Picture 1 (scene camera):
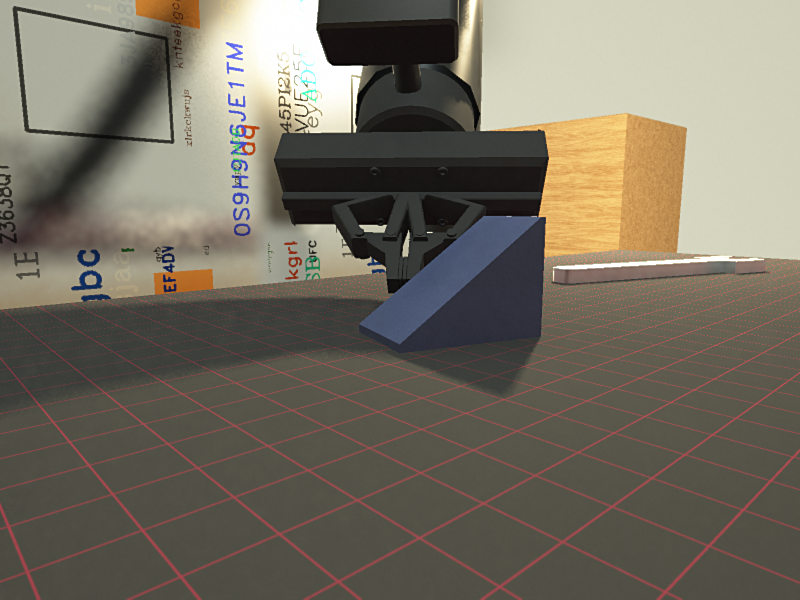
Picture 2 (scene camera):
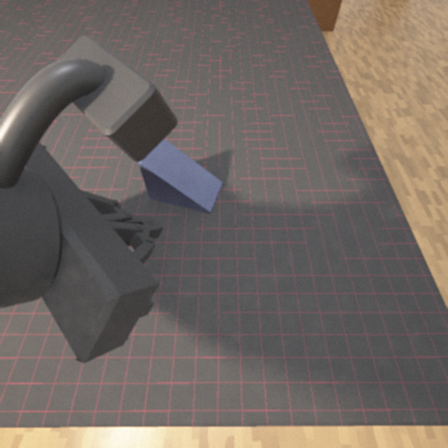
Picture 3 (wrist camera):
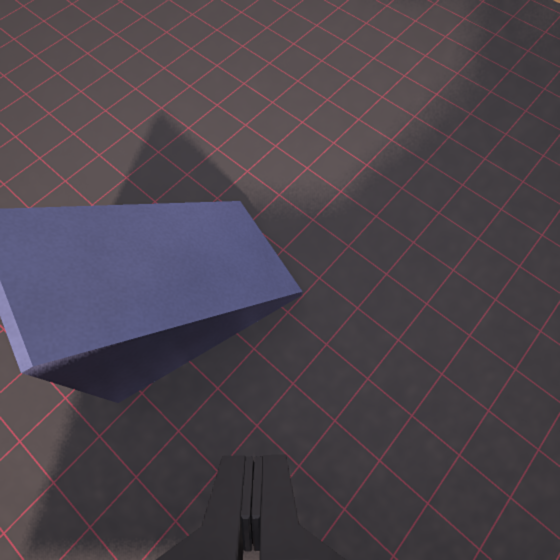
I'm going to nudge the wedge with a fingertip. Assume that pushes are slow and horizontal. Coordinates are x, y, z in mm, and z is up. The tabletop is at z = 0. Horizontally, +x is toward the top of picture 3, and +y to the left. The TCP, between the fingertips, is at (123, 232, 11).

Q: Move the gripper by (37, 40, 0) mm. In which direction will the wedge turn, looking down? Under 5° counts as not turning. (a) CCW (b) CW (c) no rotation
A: b

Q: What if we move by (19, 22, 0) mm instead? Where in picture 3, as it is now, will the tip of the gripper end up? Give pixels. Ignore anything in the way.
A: (165, 382)
